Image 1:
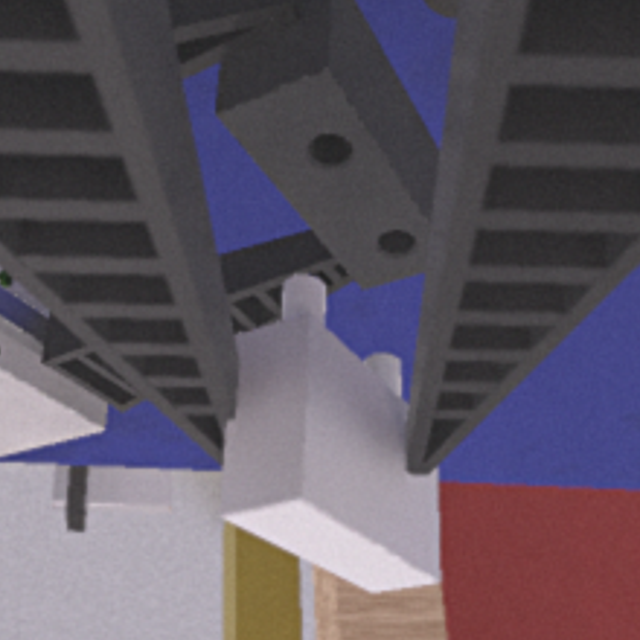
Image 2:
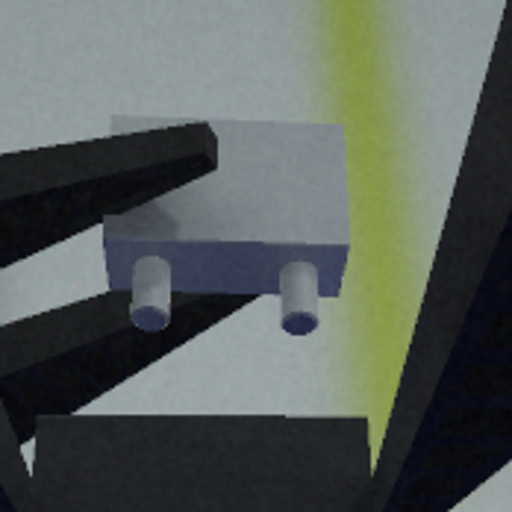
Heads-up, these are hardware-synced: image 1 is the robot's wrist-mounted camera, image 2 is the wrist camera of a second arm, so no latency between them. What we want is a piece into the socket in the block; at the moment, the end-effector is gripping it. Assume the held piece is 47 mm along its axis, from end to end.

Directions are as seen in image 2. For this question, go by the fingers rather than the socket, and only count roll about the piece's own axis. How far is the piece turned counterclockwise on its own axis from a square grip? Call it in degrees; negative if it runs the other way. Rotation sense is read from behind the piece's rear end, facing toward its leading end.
30

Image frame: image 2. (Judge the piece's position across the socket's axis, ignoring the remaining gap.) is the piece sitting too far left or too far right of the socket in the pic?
too far right

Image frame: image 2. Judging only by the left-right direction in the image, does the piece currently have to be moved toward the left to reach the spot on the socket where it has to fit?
Yes

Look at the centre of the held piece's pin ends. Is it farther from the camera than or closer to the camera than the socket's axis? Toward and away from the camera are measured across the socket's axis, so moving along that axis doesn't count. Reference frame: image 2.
closer

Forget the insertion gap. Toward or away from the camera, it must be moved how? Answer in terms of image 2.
Away from the camera

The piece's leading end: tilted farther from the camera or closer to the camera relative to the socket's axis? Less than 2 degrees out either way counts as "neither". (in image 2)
neither

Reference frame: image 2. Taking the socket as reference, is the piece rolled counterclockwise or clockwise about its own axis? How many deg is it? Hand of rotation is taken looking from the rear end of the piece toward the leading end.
2 degrees counterclockwise
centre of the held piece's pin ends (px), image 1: [346, 325]
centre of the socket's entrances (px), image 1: [365, 201]
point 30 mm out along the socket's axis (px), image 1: [363, 326]
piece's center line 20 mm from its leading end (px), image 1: [344, 416]
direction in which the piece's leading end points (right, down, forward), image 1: [0.00, -0.93, 0.38]
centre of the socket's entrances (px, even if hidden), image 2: [217, 455]
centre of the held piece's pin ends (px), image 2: [225, 323]
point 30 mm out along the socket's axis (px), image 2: [218, 328]
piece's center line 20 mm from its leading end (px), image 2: [225, 245]
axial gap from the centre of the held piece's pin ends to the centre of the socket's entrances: 27.6 mm
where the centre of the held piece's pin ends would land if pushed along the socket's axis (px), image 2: [224, 443]
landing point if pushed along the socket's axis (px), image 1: [349, 212]

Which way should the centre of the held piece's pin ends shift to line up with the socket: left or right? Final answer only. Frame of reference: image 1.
right

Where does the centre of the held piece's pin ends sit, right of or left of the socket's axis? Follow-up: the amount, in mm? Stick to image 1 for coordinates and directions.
3.4 mm left
